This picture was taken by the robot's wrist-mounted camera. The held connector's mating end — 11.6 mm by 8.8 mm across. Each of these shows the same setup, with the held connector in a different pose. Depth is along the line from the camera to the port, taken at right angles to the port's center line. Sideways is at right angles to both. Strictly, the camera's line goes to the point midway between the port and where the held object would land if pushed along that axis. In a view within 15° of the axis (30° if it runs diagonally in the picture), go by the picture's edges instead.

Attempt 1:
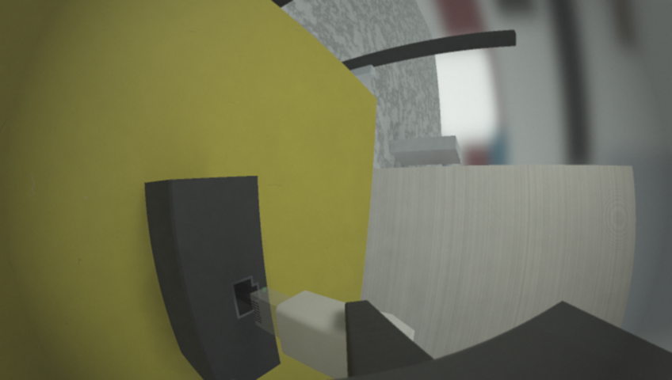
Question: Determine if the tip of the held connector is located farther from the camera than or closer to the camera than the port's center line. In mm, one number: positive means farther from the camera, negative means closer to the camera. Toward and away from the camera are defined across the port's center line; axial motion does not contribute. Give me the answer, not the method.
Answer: 0.0

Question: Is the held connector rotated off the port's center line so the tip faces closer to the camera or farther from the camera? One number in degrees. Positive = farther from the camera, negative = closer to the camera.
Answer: 0

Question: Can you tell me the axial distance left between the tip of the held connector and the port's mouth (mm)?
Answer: 8.7

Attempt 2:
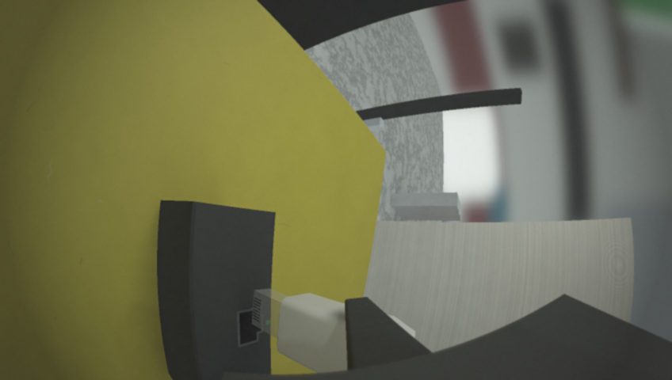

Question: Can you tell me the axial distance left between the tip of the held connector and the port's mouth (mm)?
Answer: 6.0

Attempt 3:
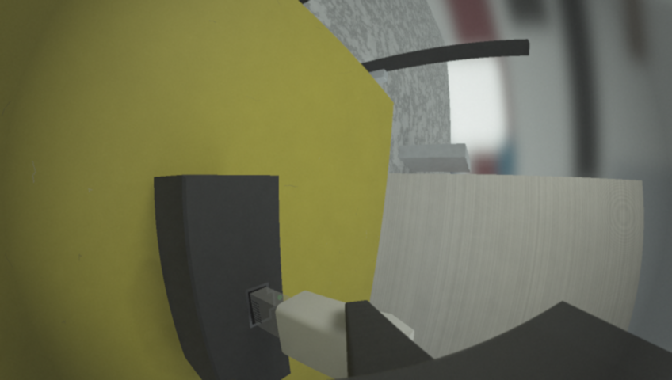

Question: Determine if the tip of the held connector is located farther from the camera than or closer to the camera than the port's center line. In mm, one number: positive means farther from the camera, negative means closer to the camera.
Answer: 0.2

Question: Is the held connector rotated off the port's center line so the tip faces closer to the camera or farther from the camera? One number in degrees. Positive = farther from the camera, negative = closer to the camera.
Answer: 0

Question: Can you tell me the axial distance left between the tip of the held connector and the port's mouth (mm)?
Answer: 0.4

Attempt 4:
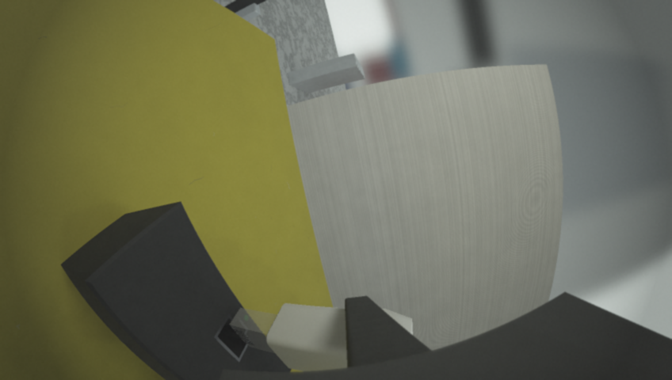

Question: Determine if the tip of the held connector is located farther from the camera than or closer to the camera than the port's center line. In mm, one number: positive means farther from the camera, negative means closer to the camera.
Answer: 0.5

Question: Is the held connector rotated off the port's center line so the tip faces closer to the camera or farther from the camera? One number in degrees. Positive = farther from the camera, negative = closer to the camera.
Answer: 1

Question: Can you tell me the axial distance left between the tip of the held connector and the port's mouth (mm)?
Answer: 2.8

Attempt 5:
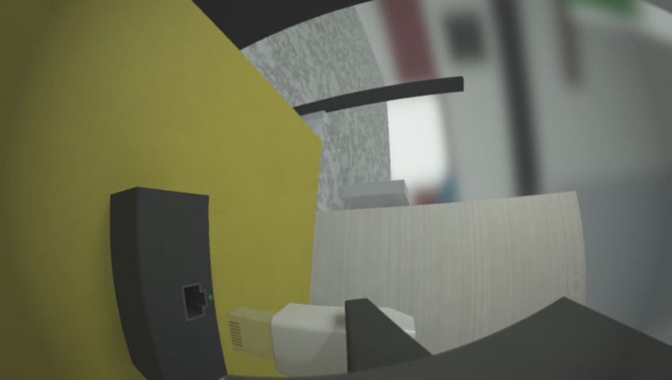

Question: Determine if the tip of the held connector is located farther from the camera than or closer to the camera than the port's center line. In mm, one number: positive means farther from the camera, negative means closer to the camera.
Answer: -4.6

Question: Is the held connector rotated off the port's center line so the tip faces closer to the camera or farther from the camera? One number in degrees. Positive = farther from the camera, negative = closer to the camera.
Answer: -8

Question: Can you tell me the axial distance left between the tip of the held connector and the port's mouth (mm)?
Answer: 29.6

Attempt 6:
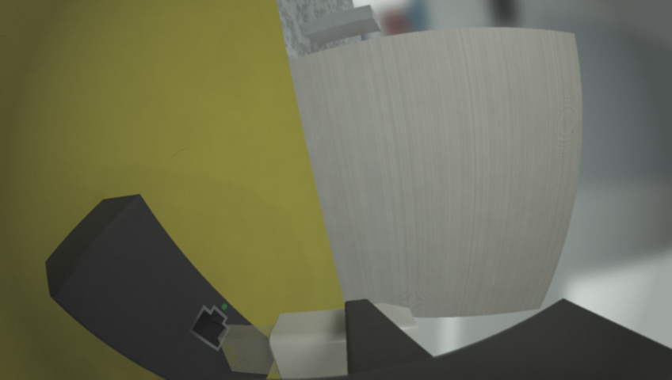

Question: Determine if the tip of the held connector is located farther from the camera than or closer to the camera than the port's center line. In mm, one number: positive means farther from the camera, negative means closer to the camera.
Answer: -0.4

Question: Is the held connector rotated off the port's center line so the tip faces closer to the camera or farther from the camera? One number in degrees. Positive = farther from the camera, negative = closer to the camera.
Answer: -10

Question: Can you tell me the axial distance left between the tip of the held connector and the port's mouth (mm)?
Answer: 9.6

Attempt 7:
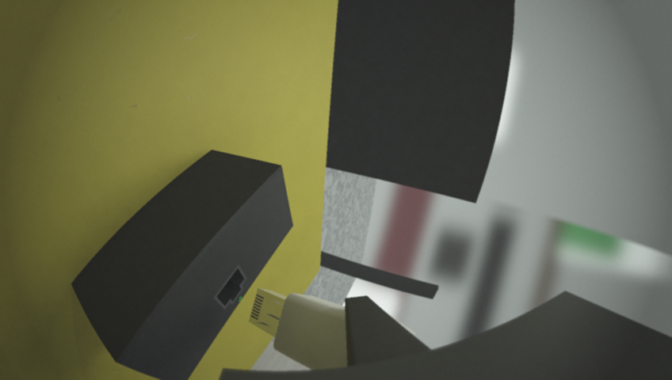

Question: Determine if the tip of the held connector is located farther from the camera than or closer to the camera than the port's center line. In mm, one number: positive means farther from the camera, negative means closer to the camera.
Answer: 3.2

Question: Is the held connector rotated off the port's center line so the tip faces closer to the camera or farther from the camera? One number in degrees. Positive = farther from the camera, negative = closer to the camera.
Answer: 21

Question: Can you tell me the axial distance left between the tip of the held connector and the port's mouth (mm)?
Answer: 11.0

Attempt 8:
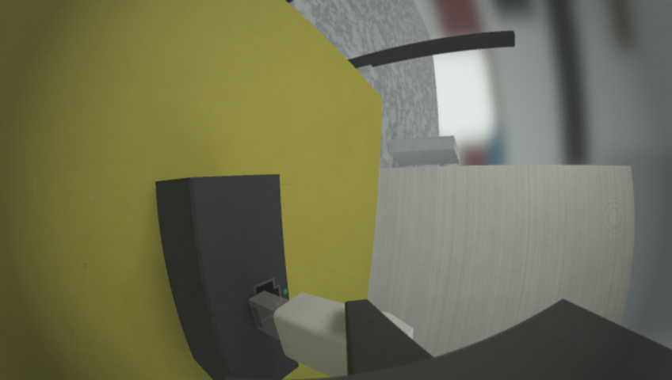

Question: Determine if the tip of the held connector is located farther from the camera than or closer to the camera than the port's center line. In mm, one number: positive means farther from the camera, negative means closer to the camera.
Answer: -1.9

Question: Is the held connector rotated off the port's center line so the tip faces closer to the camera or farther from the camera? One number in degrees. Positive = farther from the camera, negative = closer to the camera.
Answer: 1

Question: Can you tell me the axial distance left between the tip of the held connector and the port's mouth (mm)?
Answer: 1.1
